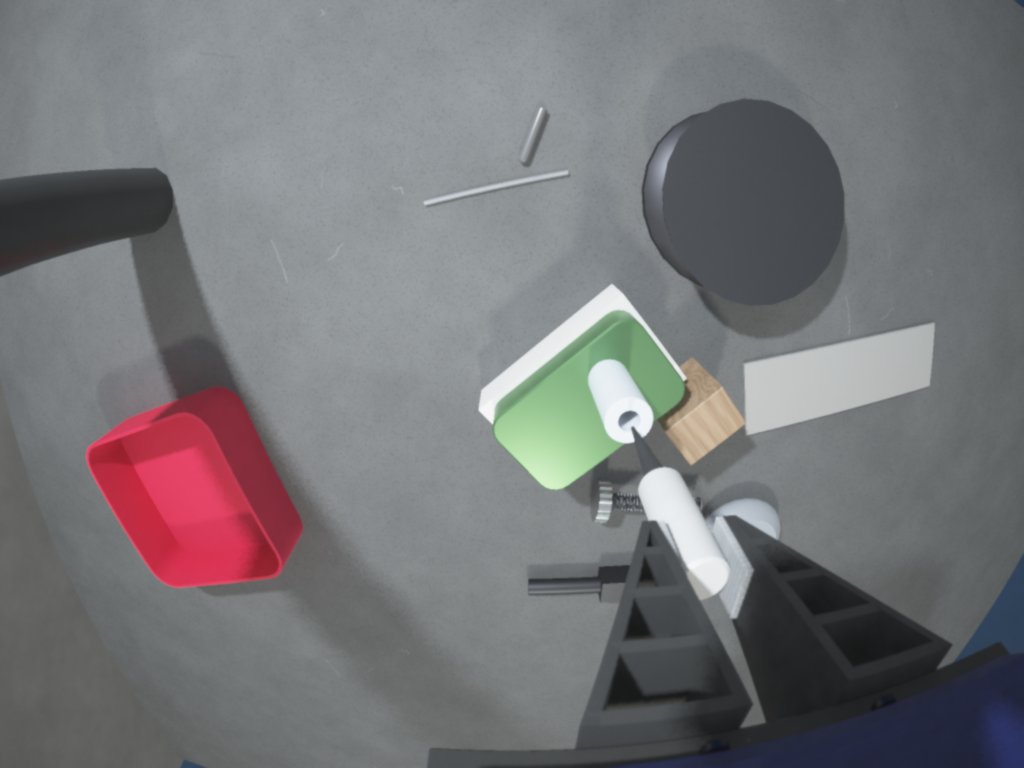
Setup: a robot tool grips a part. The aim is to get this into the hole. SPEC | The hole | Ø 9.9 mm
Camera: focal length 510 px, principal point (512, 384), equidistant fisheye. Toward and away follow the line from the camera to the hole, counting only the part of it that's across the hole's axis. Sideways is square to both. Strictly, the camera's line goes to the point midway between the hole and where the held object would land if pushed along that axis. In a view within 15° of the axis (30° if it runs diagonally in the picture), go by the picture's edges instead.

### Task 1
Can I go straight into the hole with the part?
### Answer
Yes. It's lined up and straight, so slide it straight in.
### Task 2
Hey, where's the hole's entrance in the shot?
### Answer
(629, 421)
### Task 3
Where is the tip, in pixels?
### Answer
(632, 427)
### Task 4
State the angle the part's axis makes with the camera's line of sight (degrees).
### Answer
29°
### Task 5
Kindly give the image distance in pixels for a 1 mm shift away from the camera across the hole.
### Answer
2.1
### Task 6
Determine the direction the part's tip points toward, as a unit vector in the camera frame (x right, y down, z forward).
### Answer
[0.00, -0.36, 0.93]
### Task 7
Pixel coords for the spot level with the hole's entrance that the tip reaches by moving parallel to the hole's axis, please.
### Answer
(629, 421)
